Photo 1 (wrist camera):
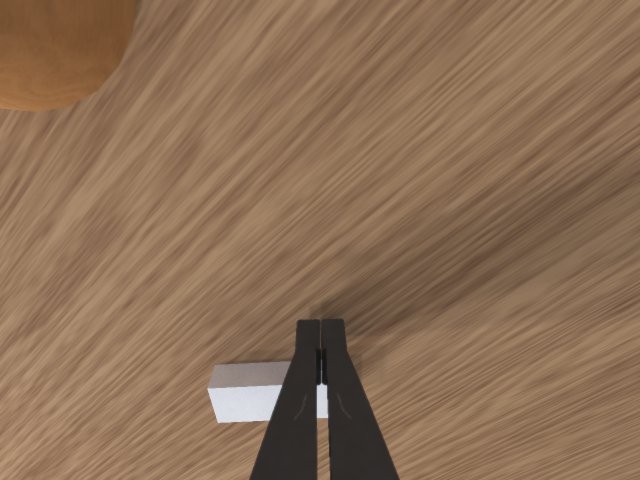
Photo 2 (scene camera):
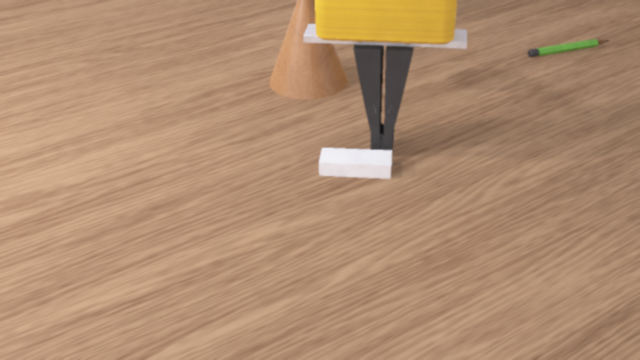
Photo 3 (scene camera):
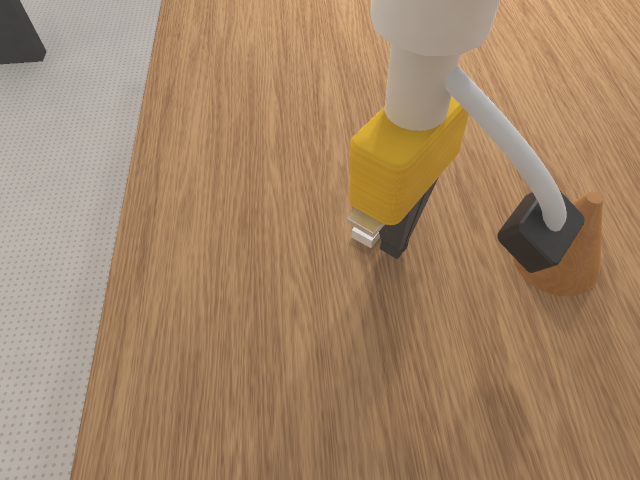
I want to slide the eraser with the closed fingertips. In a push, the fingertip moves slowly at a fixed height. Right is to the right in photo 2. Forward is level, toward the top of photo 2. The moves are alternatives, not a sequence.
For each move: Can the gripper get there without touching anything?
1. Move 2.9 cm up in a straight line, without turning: Yes.
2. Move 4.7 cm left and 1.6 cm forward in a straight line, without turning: Yes.
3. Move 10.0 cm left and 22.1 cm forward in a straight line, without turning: No.
